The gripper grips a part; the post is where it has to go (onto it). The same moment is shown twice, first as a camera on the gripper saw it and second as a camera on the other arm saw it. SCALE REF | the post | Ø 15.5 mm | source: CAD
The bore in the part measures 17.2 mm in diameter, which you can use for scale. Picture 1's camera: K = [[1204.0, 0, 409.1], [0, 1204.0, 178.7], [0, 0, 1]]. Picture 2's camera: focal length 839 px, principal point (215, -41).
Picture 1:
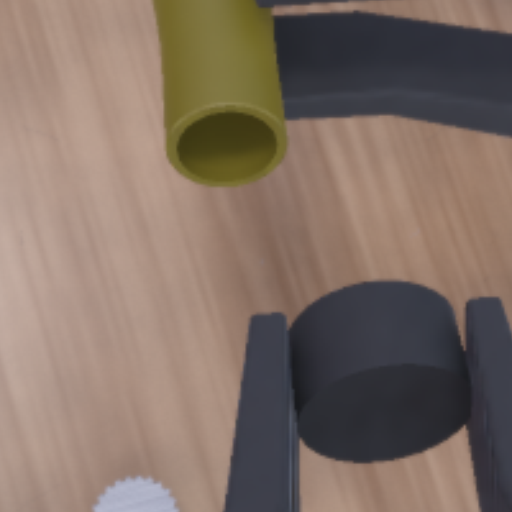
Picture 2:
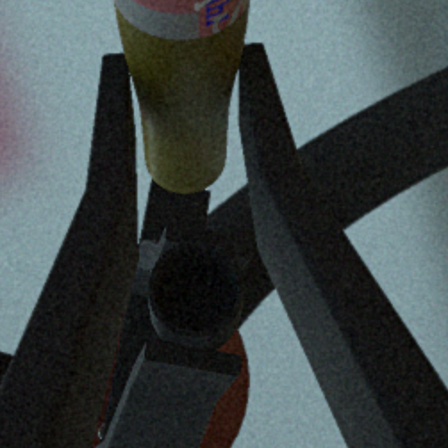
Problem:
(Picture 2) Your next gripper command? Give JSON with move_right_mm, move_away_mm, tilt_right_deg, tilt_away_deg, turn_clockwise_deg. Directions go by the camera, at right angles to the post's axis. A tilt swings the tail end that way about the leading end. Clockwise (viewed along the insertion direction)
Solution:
{"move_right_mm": -1.7, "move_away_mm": 14.7, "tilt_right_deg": 0, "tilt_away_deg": 0, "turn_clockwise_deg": 0}
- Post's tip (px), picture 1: (227, 147)
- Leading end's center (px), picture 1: (371, 331)
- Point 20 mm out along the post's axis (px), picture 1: (239, 270)
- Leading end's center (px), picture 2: (195, 287)
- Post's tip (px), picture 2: (185, 156)
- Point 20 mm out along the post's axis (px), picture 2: (186, 201)
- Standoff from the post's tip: 2.83 cm
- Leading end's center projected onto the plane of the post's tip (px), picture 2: (195, 230)
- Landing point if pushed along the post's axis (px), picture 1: (339, 156)
